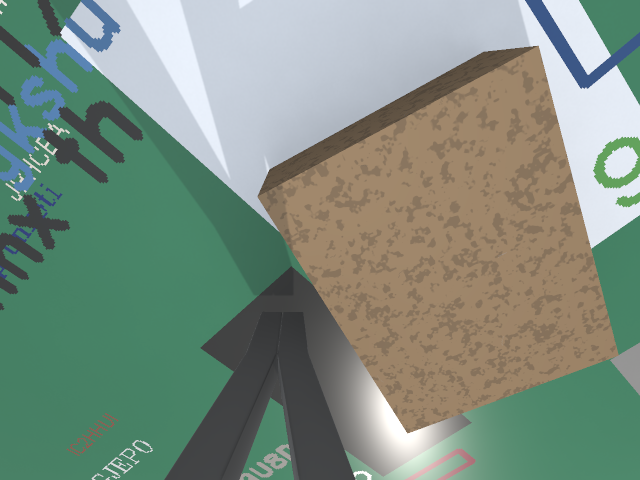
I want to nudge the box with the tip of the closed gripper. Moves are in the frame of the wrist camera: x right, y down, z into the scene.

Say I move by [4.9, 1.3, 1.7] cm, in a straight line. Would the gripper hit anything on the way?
Yes.
